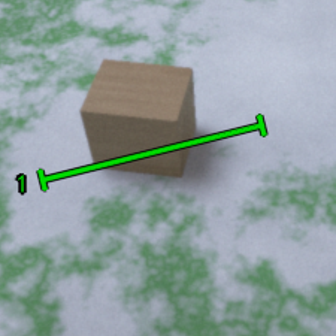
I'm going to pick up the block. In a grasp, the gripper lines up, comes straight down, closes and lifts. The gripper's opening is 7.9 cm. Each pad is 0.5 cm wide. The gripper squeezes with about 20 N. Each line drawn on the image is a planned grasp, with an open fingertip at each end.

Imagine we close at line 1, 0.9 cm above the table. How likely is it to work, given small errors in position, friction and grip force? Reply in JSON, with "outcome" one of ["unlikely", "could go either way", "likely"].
{"outcome": "unlikely"}
